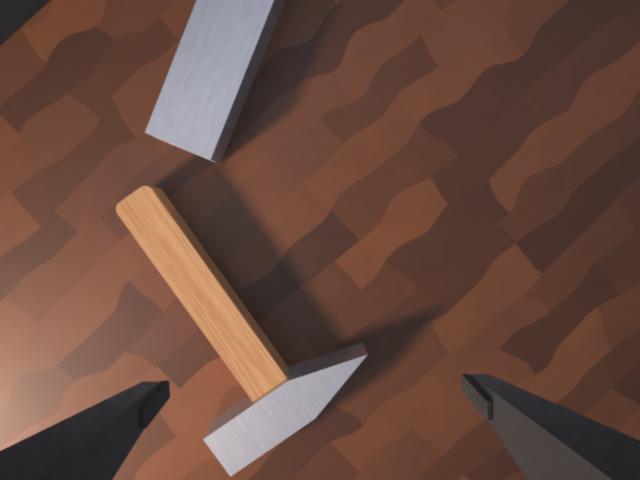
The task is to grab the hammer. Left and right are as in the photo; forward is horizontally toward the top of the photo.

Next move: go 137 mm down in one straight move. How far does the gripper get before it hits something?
All the way
